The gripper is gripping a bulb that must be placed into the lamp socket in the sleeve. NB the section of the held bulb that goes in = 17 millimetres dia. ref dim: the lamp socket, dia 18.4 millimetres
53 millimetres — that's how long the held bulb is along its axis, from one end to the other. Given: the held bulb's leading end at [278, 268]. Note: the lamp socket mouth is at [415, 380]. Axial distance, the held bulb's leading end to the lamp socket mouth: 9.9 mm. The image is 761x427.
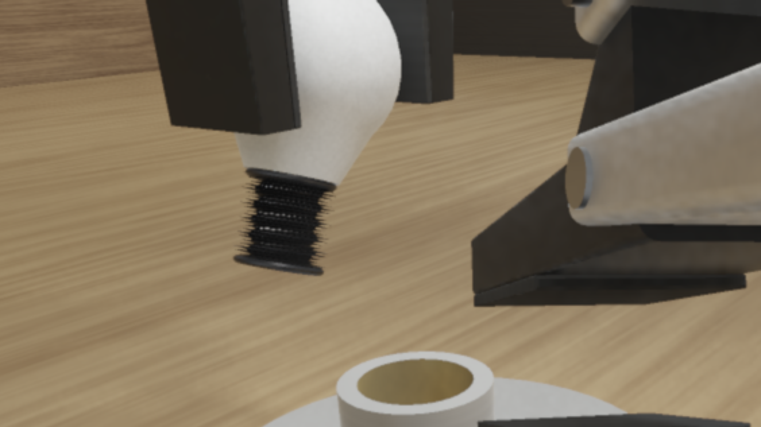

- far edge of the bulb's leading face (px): [278, 266]
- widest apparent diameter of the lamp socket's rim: 117 px
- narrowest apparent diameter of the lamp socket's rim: 46 px
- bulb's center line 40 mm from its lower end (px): [311, 47]
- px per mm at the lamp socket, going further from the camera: 2.5
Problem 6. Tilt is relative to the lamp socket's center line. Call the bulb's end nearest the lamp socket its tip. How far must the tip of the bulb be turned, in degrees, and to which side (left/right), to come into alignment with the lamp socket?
14.1 degrees, right
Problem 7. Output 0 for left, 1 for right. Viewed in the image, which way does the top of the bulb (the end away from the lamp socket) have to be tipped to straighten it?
0
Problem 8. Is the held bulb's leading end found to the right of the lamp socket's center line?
no
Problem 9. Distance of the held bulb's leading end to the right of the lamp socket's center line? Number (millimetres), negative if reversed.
-20.9
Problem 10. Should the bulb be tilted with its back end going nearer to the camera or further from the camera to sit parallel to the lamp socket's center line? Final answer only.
nearer
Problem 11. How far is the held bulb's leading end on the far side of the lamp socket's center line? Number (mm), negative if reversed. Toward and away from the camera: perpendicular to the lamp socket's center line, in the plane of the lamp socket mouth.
34.9
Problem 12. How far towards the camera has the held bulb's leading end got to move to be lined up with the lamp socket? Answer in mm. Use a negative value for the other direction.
34.9
